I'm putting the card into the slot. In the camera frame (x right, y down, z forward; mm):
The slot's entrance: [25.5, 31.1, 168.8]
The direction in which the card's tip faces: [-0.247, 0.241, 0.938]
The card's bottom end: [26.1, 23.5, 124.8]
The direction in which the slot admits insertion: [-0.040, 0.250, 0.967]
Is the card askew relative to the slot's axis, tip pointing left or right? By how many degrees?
12.0° left
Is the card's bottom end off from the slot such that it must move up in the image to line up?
Yes
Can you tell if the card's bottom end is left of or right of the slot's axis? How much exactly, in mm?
1.2 mm left
